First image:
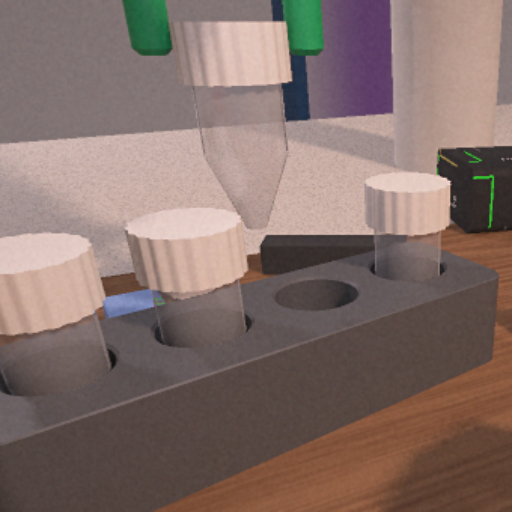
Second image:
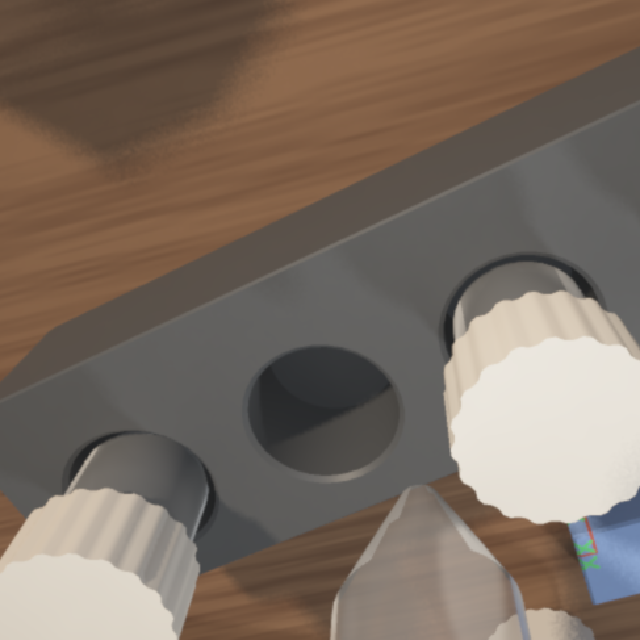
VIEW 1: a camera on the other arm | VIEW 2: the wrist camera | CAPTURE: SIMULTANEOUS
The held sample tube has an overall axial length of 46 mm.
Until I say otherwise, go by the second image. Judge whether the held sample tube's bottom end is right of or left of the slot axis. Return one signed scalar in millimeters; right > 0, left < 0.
13.9
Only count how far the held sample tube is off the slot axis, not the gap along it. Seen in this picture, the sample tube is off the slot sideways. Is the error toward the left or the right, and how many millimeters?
Toward the right, 13.9 mm
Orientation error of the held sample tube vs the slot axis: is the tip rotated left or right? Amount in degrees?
1° left
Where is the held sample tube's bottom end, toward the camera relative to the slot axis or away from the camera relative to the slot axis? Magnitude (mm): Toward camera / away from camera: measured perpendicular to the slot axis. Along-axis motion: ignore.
1.2 mm toward
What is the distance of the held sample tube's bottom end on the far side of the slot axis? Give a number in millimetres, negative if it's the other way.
-1.2
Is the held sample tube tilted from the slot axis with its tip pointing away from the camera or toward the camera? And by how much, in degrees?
1° toward
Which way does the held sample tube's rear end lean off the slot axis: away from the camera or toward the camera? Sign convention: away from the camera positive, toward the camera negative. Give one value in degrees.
1
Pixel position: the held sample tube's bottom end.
[419, 500]
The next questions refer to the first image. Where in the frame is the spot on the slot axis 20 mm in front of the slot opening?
[311, 222]
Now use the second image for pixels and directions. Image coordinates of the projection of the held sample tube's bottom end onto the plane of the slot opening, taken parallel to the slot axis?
[415, 414]
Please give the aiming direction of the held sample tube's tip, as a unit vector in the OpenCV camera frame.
[-0.03, -0.41, 0.91]
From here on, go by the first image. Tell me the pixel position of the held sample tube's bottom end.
[256, 227]
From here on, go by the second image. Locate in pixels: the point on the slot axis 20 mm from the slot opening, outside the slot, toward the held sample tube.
[309, 505]
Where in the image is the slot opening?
[323, 416]
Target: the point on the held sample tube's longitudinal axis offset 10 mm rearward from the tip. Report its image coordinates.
[424, 559]
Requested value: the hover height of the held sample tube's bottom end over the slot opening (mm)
19.7
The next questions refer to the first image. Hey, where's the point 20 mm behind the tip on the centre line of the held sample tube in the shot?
[245, 146]
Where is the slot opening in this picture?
[316, 292]
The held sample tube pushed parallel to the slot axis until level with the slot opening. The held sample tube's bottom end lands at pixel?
[265, 297]
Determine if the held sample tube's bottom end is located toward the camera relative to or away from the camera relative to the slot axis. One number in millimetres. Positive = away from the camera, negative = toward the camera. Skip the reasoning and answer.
-0.7
